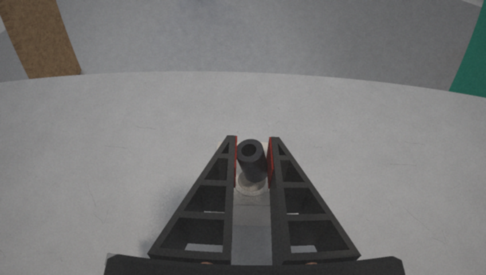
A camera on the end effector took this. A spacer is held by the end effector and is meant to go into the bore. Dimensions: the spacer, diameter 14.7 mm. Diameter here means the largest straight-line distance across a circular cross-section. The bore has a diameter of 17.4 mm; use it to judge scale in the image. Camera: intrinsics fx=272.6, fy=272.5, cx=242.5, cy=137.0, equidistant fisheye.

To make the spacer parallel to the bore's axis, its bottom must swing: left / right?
Left
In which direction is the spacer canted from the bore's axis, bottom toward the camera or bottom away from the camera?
Away
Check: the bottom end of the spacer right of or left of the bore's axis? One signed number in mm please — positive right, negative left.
2.6
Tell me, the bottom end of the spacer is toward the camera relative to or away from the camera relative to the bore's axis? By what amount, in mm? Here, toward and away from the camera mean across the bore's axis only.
Toward, 2.9 mm
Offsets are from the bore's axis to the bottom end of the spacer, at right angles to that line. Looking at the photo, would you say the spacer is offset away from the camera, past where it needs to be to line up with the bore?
No
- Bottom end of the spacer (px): x=256, y=171
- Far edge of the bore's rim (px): x=251, y=168
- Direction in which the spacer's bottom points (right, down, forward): [0.21, 0.59, 0.77]
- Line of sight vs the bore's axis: 35°
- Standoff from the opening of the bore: 12.8 mm
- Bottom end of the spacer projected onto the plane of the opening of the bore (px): x=256, y=183
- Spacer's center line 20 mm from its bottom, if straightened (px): x=256, y=148
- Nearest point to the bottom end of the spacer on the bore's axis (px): x=251, y=167
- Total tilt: 12°
